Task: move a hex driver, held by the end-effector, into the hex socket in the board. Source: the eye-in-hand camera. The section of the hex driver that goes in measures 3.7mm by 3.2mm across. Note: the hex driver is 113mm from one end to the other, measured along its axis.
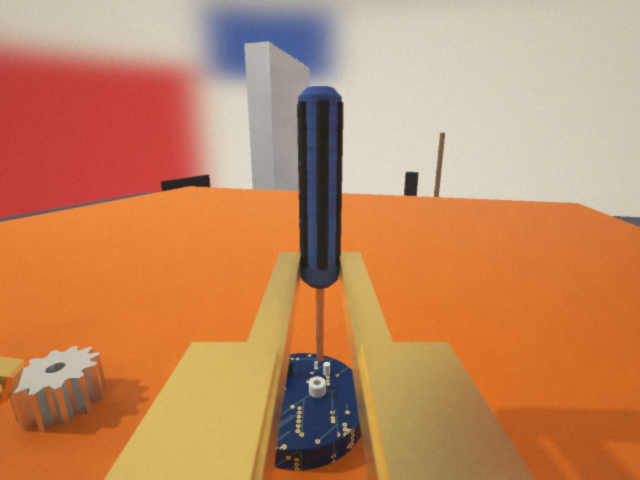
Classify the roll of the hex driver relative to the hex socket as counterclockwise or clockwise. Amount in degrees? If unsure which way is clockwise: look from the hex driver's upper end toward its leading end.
Unclear from this view: somewhere between 39 degrees clockwise and 5 degrees counterclockwise. I'd look again from closer, or from another side.

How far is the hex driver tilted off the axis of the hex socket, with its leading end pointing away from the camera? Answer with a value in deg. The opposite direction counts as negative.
0

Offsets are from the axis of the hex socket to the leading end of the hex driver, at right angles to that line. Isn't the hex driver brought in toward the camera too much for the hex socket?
Yes

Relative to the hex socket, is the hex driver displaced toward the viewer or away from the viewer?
Toward the viewer
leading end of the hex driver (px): [319, 359]
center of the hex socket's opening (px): [317, 381]
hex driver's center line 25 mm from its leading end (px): [319, 310]
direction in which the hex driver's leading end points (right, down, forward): [0.00, 0.96, 0.28]
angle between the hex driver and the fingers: 90 degrees
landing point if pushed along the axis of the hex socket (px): [319, 386]
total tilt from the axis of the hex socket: 0 degrees
